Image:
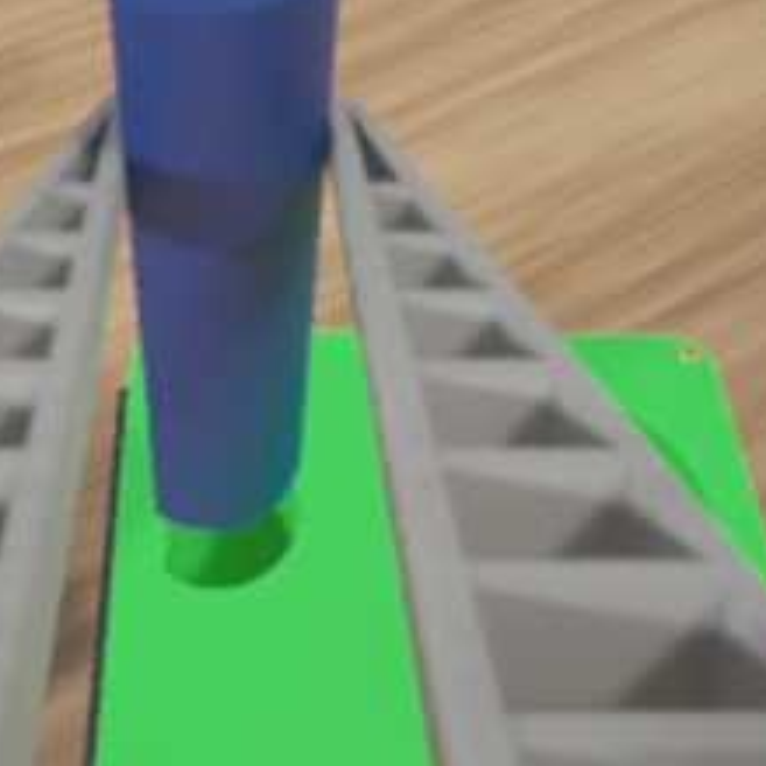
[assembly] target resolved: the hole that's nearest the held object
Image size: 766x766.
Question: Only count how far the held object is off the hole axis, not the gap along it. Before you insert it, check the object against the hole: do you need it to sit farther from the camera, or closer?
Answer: Farther
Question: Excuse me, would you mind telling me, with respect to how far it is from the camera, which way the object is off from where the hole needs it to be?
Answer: Too near the camera
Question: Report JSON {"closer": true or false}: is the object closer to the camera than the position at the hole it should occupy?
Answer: {"closer": true}
